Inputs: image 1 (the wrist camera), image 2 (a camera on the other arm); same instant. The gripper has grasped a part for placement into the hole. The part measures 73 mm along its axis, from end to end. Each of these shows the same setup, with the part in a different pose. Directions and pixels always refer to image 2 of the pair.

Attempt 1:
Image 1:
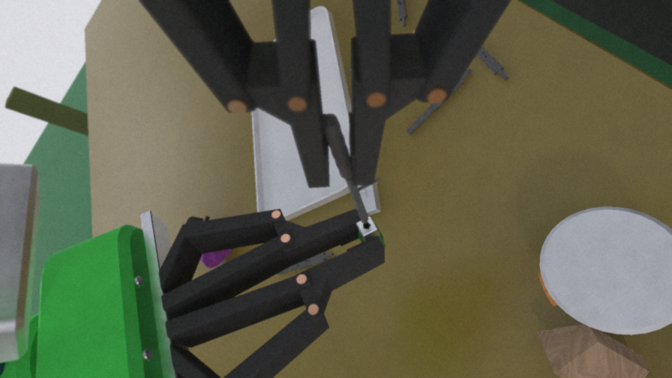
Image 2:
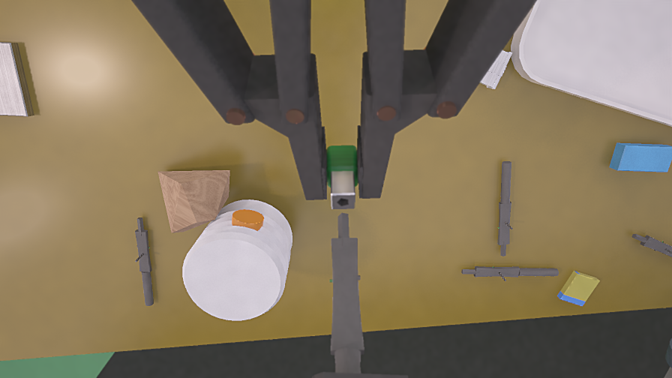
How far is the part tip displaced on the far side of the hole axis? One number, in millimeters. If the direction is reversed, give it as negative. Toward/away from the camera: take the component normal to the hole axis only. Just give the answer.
0.0
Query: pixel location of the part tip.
(343, 215)
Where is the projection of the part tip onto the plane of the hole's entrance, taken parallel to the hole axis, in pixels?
(343, 202)

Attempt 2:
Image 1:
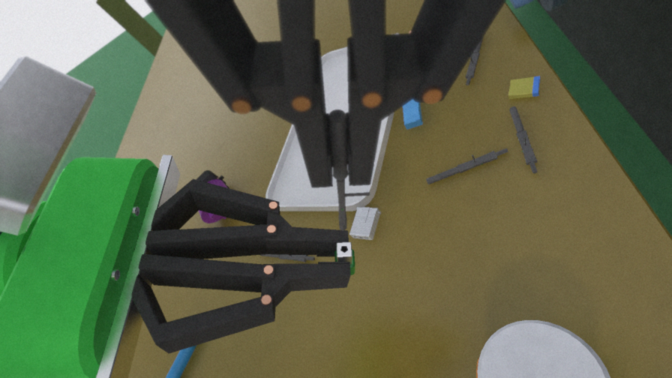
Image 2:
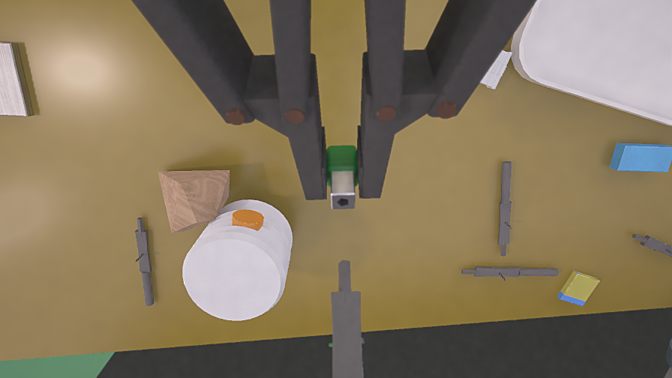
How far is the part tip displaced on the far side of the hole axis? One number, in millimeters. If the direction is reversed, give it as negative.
0.0
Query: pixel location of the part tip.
(344, 262)
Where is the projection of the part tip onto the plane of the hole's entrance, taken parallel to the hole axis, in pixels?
(343, 202)
